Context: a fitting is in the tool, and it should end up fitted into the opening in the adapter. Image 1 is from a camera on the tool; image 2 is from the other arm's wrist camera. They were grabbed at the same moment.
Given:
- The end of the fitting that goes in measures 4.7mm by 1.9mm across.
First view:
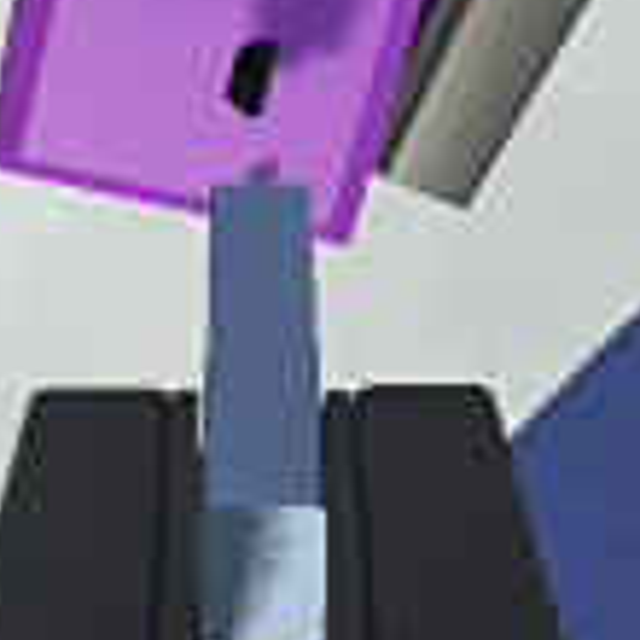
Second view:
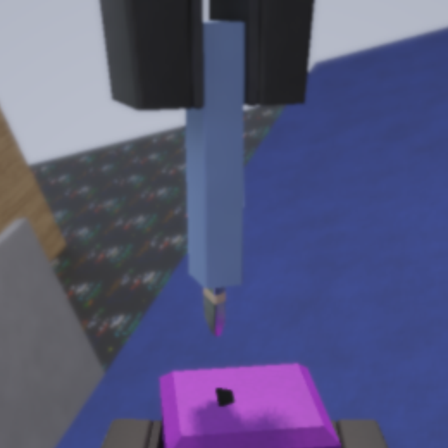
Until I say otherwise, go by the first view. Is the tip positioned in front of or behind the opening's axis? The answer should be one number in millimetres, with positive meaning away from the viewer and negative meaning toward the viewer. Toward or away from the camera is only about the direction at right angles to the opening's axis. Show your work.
The first view: tip at (259, 179), opening at (250, 76)
The second view: tip at (215, 333), opening at (225, 396)
Let g be the gap along the axis, d the offset away from the first view's camera, and s the offset to the right in the first view
s ≈ 0.0 mm
In the first view it looks 5.7 mm out along the axis: 0.35 g + 0.94 d = 5.7
In the second view it looks 8.7 mm out along the axis: 0.86 g + 0.47 d - 0.22 s = 8.7
Solving: g = 8.5 mm, d = 2.9 mm
So: 2.9
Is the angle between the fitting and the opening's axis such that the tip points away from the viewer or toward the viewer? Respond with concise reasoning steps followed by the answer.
Tip at (259, 179)
30 mm back along its center line: (261, 468)
If it were straight, that would be at (279, 433)
The difference has a component of 34.5 px away from the viewer
At about 19.52 px/mm, that's 34.5 / 19.52 = 1.8 mm
Its tail end leans asin(1.8 / 30) = 3° that way, so its tip points toward the viewer
So: toward
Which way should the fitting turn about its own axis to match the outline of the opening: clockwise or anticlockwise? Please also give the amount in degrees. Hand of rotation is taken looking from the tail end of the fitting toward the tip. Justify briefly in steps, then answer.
Across its tip, its midline runs from (251, 179) to (267, 179)
Matched to the opening, that would run from (251, 177) to (267, 180)
So it's rolled about 14° anticlockwise
So: 14° clockwise
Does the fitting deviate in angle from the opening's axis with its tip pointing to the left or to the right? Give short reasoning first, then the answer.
Tip at (259, 179)
30 mm back along its center line: (261, 468)
If it were straight, that would be at (279, 433)
The difference has a component of 21.1 px to the left
At about 22.13 px/mm, that's 21.1 / 22.13 = 1.0 mm
Its tail end leans asin(1.0 / 30) = 2° that way, so its tip points to the right
So: right
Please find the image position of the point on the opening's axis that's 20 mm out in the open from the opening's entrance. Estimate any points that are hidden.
(261, 211)
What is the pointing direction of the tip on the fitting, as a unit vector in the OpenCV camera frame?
[0.01, -0.46, 0.89]
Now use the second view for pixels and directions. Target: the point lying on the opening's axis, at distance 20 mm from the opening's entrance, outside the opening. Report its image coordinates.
(224, 261)
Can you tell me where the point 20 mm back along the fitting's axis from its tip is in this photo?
(214, 186)
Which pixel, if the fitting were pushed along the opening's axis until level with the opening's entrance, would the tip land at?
(216, 387)
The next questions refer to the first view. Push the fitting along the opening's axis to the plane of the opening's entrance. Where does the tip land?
(254, 123)
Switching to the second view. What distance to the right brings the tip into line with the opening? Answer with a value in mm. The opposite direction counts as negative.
1.2
